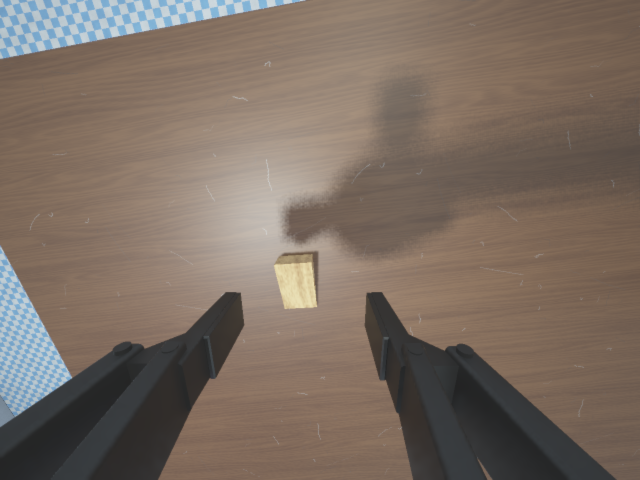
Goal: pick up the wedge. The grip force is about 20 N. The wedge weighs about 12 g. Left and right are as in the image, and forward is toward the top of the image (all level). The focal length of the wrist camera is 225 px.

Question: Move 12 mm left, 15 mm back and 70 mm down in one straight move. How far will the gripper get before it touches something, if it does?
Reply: All the way
